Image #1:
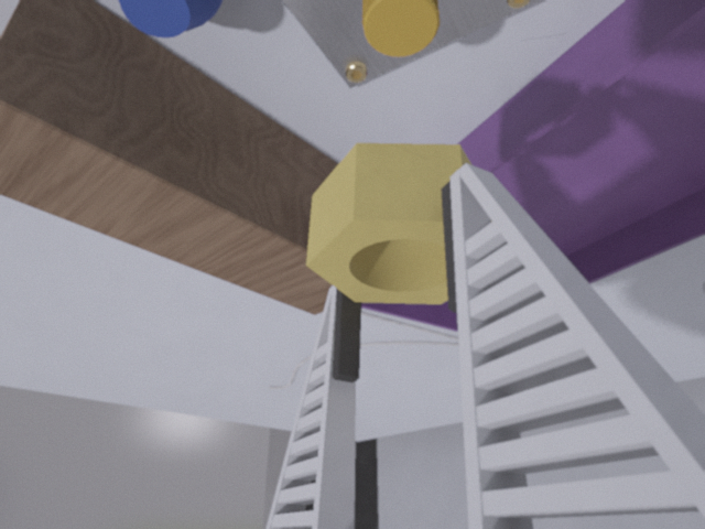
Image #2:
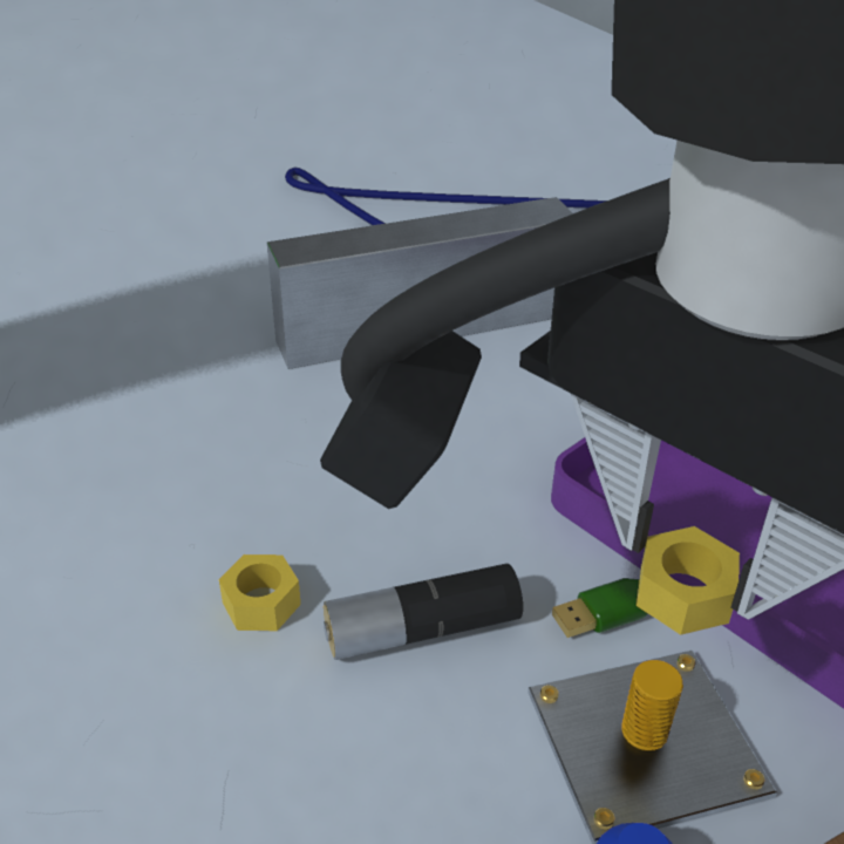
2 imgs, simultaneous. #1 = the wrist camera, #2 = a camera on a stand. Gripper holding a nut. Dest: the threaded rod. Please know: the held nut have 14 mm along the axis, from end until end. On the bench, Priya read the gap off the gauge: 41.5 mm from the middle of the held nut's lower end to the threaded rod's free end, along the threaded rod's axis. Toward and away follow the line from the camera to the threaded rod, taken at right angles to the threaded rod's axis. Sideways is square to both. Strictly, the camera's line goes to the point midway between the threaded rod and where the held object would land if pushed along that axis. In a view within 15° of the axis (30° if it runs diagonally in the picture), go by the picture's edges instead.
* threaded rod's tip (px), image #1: (401, 27)
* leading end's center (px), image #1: (401, 195)
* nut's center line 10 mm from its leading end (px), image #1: (402, 247)
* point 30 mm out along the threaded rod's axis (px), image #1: (408, 139)
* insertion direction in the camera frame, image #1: [0.00, -0.88, 0.48]
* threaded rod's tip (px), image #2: (658, 678)
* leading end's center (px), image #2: (683, 595)
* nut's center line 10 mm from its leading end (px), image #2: (689, 572)
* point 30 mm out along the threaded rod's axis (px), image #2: (675, 616)
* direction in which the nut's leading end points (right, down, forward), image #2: [0.01, 0.76, 0.65]
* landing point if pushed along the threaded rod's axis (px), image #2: (660, 683)
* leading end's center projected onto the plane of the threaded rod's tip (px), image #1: (393, 29)
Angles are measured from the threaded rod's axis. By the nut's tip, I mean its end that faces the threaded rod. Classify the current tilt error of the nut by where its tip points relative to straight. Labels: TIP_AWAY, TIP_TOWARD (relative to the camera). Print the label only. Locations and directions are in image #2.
TIP_AWAY
